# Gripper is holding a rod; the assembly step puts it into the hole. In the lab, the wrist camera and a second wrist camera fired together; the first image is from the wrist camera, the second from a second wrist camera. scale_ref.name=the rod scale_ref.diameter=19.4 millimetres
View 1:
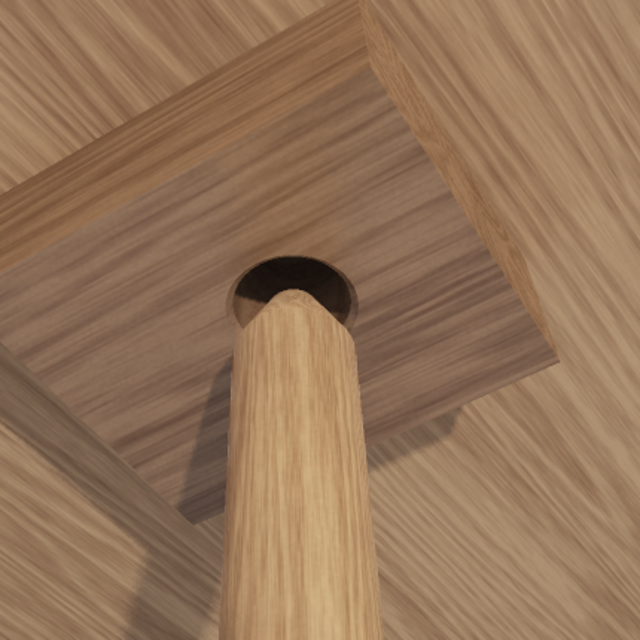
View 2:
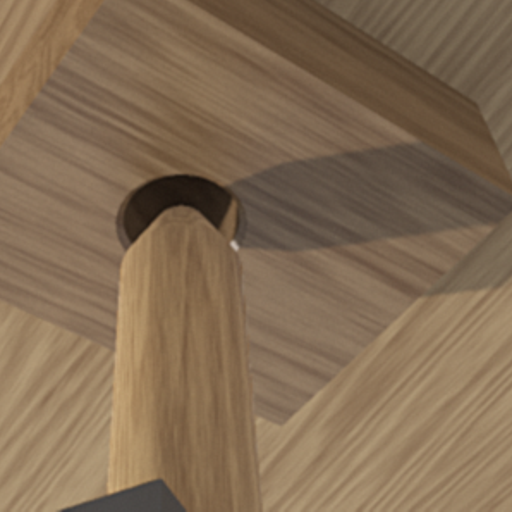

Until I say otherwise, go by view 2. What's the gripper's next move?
It's lined up and straight, so slide it straight in.
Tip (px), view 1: [293, 308]
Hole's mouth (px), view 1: [292, 308]
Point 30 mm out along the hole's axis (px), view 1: [295, 442]
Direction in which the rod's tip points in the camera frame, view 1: [-0.03, -0.54, 0.84]
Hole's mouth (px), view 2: [181, 225]
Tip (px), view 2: [180, 225]
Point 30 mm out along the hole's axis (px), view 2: [183, 360]
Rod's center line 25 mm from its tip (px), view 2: [182, 335]
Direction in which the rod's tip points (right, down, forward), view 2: [-0.03, -0.54, 0.84]
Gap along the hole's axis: 0 mm
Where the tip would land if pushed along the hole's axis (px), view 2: [180, 224]
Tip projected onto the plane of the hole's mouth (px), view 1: [293, 308]
